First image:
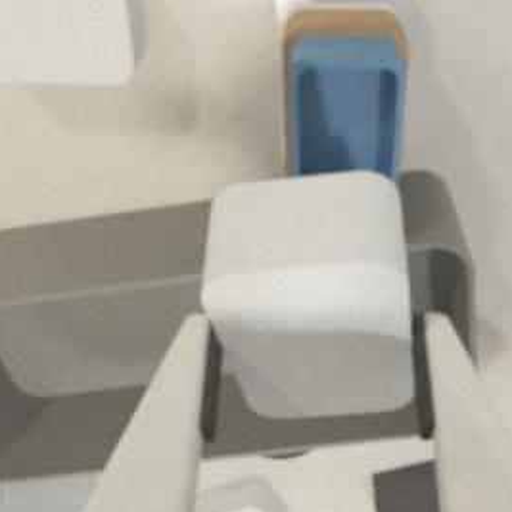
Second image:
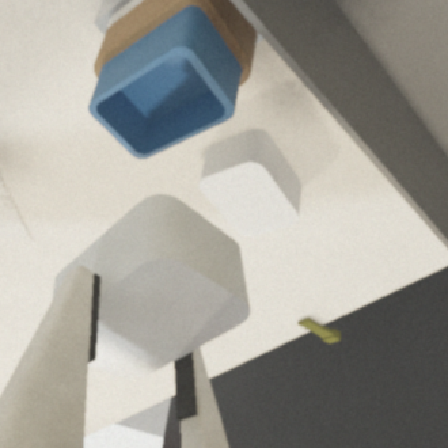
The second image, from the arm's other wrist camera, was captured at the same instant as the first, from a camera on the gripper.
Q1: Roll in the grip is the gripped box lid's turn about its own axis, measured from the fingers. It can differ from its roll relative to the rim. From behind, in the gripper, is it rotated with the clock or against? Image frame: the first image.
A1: against

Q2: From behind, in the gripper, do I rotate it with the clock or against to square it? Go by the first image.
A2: with

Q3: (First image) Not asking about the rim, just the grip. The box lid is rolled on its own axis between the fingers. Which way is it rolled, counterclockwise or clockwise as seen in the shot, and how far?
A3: Counterclockwise, 8°

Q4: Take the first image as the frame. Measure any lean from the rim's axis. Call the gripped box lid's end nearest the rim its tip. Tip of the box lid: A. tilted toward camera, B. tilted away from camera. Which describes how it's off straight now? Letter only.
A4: A

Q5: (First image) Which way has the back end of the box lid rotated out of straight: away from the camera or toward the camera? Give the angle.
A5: Away from the camera, 16°

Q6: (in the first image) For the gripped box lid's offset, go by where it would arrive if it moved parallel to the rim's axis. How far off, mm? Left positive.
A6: 9 mm

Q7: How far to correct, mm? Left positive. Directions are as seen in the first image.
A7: -9 mm

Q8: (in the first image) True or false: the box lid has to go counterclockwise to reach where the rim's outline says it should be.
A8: False.

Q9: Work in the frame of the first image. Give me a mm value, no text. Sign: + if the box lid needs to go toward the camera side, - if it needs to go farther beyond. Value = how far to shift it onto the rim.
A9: 3

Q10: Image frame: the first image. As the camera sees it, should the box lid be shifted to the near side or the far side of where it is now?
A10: the near side

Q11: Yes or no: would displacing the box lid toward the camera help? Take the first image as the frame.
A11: Yes
